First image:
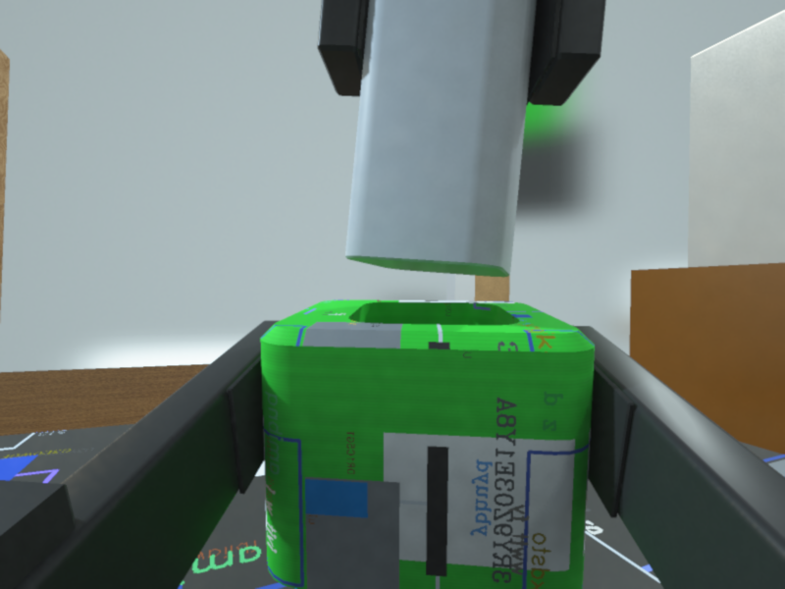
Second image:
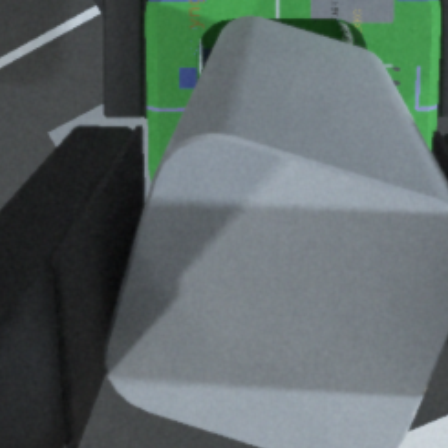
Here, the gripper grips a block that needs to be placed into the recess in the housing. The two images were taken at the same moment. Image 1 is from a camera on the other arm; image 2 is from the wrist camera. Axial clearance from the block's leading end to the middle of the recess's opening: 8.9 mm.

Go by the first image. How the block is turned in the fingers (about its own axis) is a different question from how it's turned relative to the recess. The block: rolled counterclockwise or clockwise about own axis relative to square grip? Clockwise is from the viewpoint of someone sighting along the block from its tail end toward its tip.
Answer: clockwise
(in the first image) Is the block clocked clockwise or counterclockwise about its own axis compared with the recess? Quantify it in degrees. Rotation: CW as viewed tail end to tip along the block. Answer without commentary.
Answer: clockwise, 17°
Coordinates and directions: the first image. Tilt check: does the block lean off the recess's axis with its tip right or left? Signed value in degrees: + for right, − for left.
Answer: -5
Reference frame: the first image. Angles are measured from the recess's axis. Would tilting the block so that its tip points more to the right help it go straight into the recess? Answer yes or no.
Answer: yes
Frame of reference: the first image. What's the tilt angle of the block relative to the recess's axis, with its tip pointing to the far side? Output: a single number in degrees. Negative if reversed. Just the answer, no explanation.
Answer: -6
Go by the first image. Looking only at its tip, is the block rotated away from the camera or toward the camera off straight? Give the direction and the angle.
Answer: Toward the camera, 6°
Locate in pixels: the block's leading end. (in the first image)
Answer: (431, 268)
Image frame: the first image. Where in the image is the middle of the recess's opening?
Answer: (430, 311)
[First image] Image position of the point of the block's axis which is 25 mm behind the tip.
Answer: (443, 147)
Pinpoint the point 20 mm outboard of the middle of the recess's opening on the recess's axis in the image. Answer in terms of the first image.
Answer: (431, 213)
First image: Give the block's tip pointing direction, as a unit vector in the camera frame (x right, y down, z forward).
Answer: [-0.09, 1.00, 0.00]
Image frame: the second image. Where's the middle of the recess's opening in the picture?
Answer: (281, 103)
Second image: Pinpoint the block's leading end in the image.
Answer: (285, 112)
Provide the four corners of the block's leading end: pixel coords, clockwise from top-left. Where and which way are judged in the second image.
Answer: (227, 6), (397, 58), (339, 213), (180, 163)
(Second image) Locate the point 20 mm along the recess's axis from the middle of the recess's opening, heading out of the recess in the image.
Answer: (291, 128)
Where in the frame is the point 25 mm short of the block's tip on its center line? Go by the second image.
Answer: (284, 166)
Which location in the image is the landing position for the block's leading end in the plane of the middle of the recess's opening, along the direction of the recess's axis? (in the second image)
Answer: (281, 102)
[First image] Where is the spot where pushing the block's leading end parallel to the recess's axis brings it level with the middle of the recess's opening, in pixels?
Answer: (431, 311)
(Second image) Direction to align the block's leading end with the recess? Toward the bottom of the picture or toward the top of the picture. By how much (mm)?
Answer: 0 mm
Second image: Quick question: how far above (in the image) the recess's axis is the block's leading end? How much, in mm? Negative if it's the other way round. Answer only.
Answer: 0
